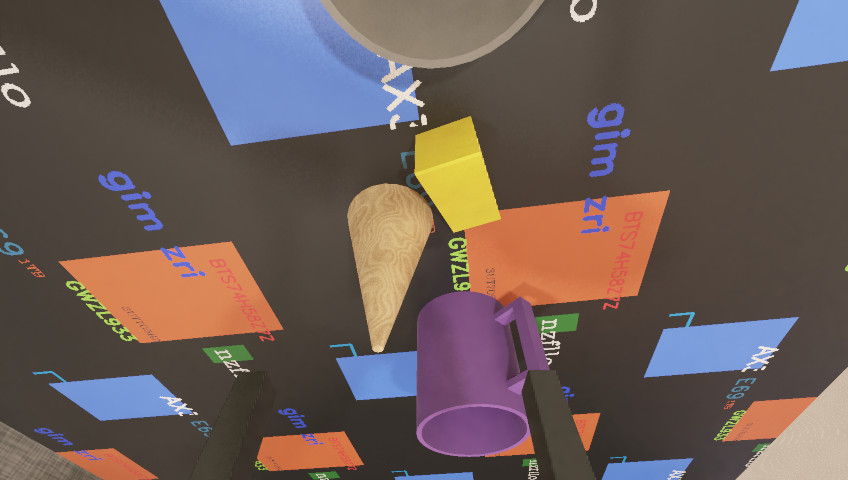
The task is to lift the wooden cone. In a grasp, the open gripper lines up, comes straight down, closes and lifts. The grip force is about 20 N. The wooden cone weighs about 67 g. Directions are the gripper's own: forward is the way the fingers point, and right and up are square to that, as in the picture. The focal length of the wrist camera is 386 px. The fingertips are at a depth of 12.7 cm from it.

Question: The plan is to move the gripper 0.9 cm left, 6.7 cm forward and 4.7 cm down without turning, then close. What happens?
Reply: It's held firmly, and lifts cleanly.

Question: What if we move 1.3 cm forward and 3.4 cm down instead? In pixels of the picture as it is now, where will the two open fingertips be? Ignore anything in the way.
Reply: (302, 397) and (503, 396)

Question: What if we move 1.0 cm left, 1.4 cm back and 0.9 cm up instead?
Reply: (213, 412) and (504, 411)

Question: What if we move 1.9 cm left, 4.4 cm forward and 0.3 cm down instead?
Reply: (259, 290) and (457, 290)

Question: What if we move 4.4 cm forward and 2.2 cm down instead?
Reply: (312, 318) and (495, 318)

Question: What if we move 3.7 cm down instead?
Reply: (295, 434) and (508, 433)

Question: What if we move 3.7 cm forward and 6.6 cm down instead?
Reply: (325, 384) and (487, 383)

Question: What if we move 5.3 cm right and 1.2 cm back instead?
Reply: (436, 418) and (706, 417)
